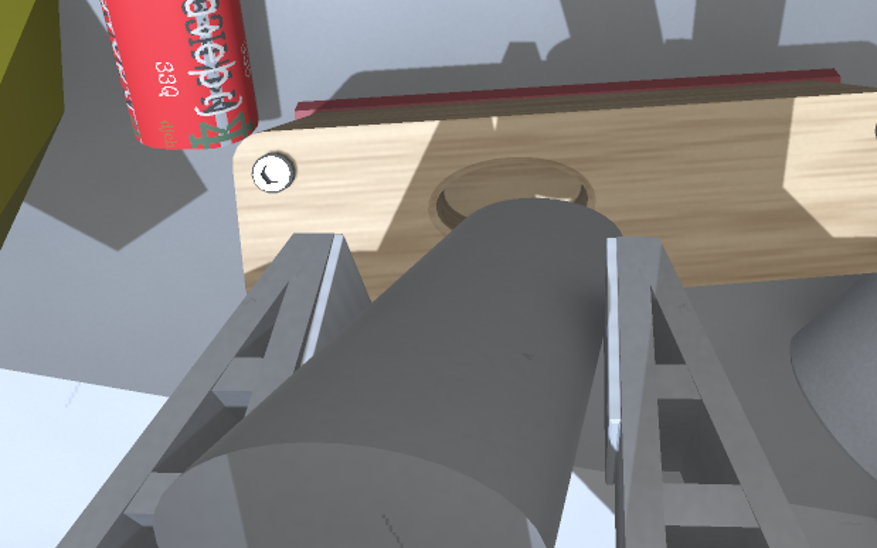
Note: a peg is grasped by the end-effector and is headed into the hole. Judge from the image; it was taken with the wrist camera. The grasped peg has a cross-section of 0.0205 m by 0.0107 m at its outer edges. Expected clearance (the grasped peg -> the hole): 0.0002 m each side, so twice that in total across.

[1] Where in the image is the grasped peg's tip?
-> [539, 241]
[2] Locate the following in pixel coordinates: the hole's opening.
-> [512, 204]
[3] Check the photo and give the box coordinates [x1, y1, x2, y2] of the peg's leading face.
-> [458, 197, 622, 284]
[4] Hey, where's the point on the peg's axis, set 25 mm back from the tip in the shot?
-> [491, 315]
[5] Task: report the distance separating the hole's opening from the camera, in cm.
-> 10.7 cm
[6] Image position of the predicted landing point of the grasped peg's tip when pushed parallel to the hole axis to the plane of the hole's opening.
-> [536, 217]
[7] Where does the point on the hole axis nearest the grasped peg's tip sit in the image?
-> [511, 226]
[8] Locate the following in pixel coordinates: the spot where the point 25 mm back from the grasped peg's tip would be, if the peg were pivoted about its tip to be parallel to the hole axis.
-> [546, 311]
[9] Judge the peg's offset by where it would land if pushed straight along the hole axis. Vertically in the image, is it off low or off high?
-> Low
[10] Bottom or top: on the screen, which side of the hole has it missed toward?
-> bottom
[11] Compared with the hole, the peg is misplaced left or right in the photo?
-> Right
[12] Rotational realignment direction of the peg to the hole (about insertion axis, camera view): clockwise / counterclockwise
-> counterclockwise
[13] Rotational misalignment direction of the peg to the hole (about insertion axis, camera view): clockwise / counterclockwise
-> clockwise
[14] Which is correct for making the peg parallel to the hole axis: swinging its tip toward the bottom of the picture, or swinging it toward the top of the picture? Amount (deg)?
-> 1° down
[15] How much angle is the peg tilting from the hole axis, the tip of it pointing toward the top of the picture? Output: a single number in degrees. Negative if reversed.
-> 1
